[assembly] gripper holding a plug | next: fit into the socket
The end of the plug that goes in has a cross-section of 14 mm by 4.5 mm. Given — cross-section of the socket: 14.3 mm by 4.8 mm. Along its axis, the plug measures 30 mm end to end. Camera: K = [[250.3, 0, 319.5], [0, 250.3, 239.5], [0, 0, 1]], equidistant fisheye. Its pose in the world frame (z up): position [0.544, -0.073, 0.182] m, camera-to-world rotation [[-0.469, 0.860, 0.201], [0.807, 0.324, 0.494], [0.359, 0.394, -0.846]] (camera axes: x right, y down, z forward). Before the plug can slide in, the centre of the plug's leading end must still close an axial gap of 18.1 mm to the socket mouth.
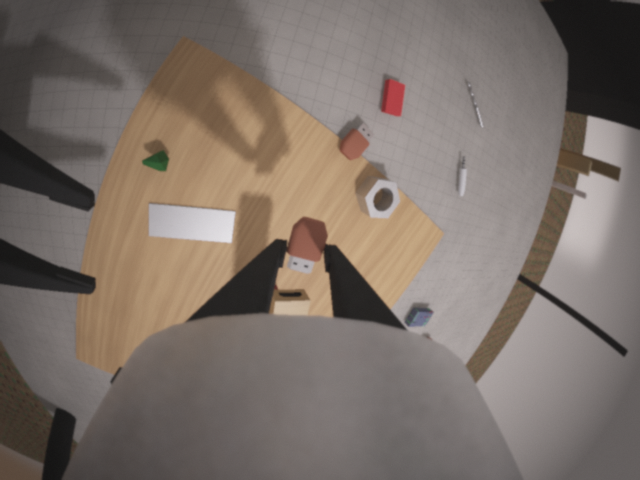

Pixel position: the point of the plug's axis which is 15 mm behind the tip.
[306, 245]

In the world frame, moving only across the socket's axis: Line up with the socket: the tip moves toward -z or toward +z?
-z

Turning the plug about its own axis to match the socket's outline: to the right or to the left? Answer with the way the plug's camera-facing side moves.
Right

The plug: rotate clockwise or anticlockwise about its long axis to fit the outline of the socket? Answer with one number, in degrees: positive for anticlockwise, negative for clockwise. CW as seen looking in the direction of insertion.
19.5

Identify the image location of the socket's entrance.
[290, 294]

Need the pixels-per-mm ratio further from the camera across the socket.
0.9

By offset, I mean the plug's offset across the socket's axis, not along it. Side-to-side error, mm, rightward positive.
1.9 mm

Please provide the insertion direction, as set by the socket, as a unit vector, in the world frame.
[0.95, 0.30, 0.00]

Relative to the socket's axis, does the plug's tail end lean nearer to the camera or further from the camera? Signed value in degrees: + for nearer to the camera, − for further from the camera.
-1.5

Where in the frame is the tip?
[298, 269]

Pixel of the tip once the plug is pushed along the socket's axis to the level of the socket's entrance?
[293, 296]

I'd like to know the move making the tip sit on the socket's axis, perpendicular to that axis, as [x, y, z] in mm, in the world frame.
[0.4, -1.3, -1.8]

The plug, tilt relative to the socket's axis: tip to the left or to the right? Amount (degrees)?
4.8° left

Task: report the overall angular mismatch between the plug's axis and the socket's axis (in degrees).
5.0
